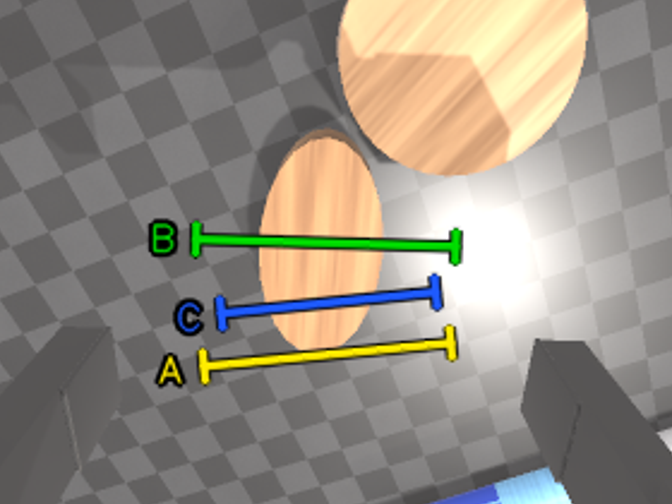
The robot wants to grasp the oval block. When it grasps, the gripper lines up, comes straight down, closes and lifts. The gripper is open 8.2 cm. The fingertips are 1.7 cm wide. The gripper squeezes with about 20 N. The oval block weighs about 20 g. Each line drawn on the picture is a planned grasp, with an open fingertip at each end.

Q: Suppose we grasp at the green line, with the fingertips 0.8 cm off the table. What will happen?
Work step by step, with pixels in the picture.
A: Open fingertips: (196, 239) and (455, 246)
Way in: clear.
The fingers overlap it by 0.8 cm from their tips.
Width at the pads: 3.6 cm
Once gripped, the pads press on it head-on.
Weight: about 20 g
Center of mass: (321, 245), 0.1 cm horizontally from the middle of where it's gripped
The pads can hold that.
Answer: It's held firmly, and lifts cleanly.
